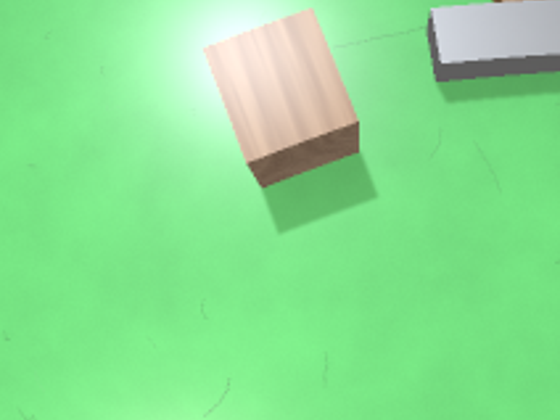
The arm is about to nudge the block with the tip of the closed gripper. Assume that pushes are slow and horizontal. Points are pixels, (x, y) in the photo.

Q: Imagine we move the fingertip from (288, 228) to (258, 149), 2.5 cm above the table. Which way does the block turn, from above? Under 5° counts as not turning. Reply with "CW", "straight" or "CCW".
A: CW
